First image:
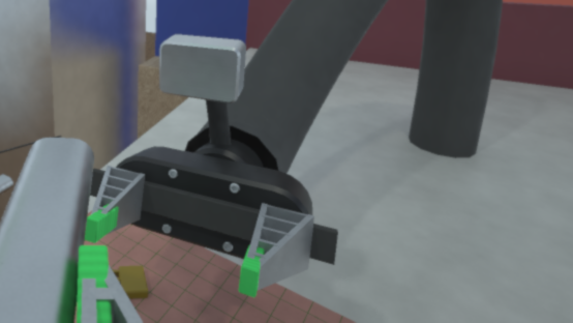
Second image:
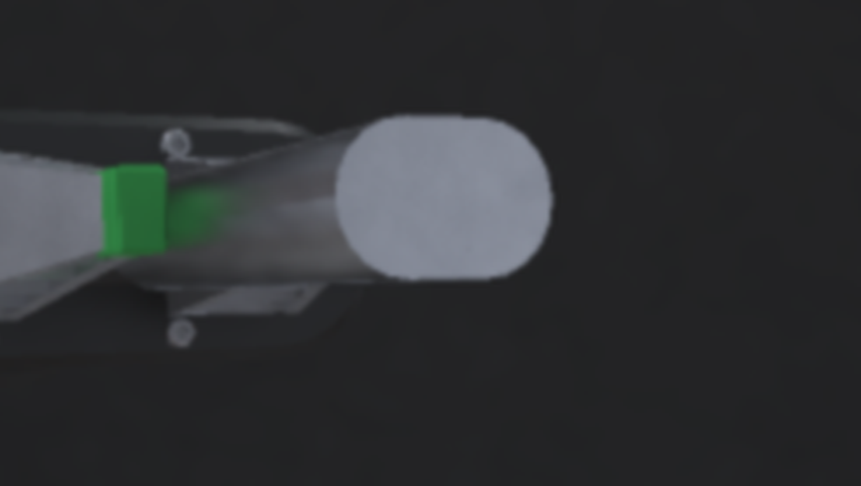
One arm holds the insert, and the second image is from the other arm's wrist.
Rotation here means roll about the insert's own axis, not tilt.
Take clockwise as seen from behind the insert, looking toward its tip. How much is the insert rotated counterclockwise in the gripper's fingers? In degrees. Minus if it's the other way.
0

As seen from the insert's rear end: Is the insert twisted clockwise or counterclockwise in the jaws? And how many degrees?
0°
